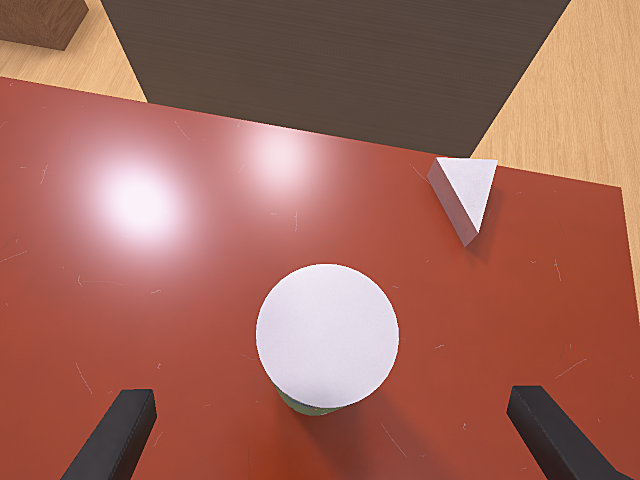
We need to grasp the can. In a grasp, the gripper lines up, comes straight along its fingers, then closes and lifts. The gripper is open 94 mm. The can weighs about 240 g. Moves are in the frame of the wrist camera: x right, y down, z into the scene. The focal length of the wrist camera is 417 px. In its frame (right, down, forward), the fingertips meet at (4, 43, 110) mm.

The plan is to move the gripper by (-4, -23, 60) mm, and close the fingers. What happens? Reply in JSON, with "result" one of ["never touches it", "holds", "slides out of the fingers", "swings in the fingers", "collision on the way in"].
{"result": "holds"}
